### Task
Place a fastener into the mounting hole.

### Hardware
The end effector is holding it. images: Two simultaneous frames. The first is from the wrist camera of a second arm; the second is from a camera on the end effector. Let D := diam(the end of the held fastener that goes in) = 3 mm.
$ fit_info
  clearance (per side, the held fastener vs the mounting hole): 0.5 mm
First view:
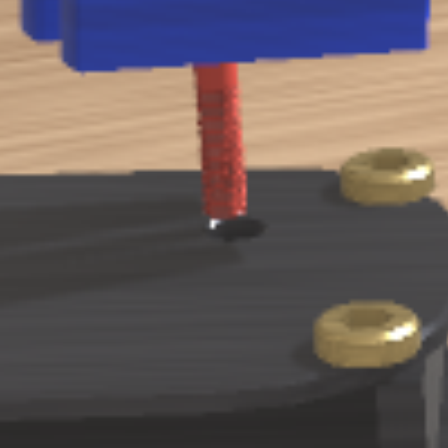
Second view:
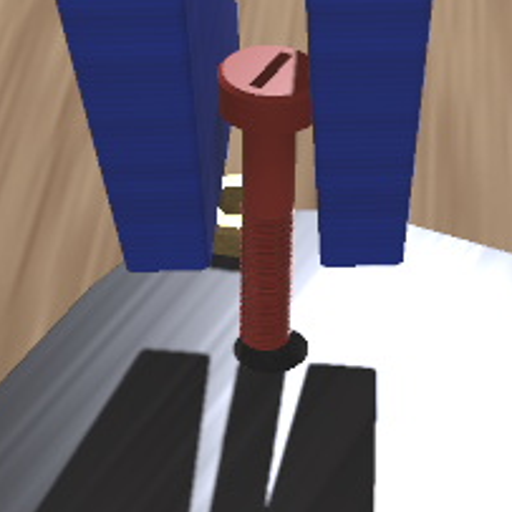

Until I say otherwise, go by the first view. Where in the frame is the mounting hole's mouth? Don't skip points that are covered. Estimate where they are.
(235, 229)
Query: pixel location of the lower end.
(226, 210)
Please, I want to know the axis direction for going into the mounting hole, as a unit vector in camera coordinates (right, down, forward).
[-0.01, 0.92, 0.38]
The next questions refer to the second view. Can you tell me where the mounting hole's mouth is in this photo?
(271, 348)
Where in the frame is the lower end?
(265, 335)
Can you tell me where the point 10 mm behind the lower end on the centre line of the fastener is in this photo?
(268, 195)
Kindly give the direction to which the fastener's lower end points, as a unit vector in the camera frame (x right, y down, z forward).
[-0.09, 0.80, 0.59]
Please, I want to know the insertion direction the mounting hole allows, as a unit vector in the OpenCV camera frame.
[-0.08, 0.80, 0.59]
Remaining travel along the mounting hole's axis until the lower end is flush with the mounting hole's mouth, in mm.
1 mm
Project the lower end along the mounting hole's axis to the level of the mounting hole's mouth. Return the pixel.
(265, 352)
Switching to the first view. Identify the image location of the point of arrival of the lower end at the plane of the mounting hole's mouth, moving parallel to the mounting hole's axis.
(227, 228)
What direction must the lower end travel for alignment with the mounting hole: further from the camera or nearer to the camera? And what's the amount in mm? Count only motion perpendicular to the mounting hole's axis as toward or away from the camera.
0 mm
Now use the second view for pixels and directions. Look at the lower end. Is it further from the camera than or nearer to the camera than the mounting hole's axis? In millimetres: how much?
0 mm
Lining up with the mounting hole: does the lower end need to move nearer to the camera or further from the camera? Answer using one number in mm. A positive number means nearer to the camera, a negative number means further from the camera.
0
